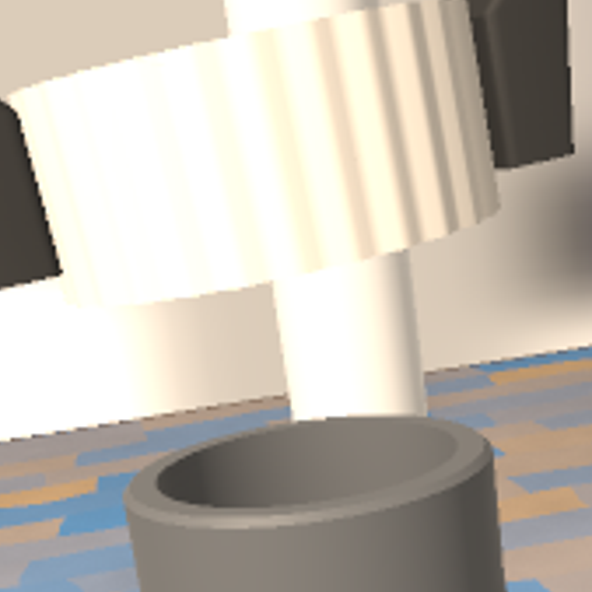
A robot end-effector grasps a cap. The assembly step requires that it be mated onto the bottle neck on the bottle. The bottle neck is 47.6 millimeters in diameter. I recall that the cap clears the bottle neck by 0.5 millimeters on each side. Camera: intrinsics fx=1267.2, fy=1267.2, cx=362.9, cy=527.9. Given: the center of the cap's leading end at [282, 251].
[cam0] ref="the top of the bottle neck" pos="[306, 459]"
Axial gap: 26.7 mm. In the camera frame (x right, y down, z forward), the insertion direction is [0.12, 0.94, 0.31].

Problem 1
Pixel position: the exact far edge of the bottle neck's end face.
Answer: [301, 420]

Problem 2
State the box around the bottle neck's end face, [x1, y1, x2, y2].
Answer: [130, 414, 483, 517]

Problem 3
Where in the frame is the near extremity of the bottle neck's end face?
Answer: [313, 511]

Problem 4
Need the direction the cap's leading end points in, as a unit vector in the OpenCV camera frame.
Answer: [0.20, 0.93, 0.32]

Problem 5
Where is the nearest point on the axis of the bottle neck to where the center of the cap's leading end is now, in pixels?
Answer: [278, 249]

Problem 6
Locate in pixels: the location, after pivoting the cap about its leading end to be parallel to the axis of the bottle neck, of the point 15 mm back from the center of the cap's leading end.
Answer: [265, 120]

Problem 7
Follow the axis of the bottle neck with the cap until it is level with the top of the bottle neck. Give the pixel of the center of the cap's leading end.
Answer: [311, 465]

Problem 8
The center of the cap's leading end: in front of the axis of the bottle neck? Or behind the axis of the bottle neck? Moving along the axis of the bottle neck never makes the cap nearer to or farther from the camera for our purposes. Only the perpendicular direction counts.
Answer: in front

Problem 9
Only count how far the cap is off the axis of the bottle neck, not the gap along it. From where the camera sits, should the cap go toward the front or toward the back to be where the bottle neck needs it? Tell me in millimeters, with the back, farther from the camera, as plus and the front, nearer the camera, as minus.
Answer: +3.0 mm

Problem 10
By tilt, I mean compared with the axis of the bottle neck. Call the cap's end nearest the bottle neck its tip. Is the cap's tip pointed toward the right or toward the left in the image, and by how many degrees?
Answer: Toward the right, 5°

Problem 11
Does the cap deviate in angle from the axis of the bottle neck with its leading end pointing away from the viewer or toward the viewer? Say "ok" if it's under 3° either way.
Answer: ok

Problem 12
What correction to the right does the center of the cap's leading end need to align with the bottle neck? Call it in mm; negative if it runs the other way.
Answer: -0.5
